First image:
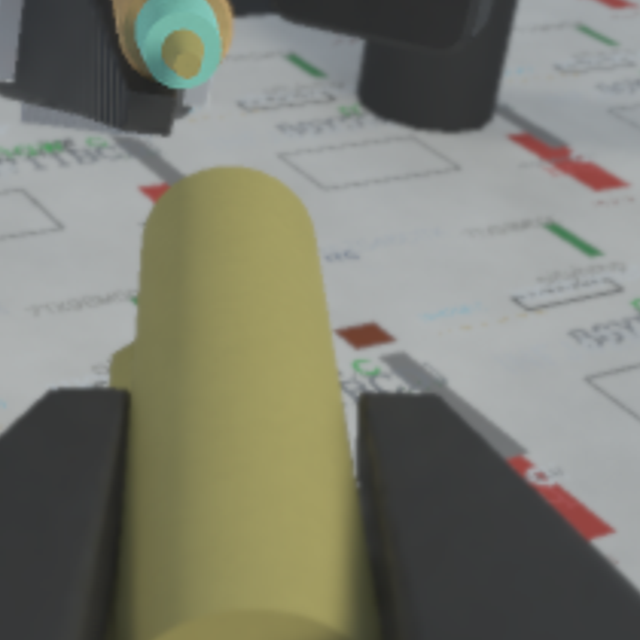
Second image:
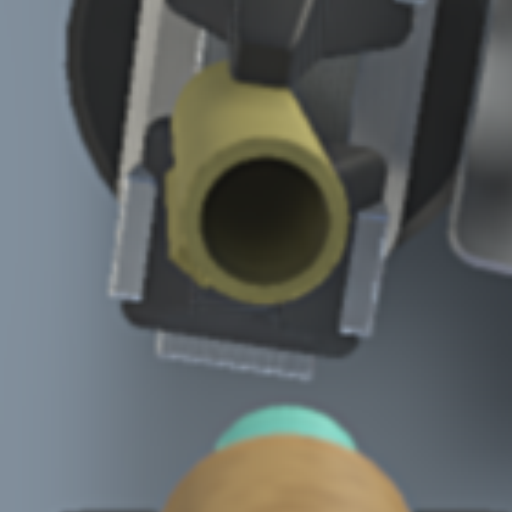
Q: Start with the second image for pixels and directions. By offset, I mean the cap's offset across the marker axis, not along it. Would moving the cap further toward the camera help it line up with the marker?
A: Yes
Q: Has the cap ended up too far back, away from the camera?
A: Yes
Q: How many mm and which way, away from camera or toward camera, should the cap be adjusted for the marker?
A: 0.6 mm toward the camera.
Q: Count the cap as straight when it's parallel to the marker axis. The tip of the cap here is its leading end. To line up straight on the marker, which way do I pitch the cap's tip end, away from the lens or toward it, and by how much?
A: Away from the lens, 4°
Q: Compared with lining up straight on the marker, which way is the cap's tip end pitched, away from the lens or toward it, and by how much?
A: Toward the lens, 4°
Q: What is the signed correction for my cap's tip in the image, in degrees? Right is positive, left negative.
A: -4°
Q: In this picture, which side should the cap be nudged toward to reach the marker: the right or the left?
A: It should be nudged toward the right.
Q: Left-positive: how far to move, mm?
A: -1.6 mm
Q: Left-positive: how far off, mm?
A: 1.6 mm
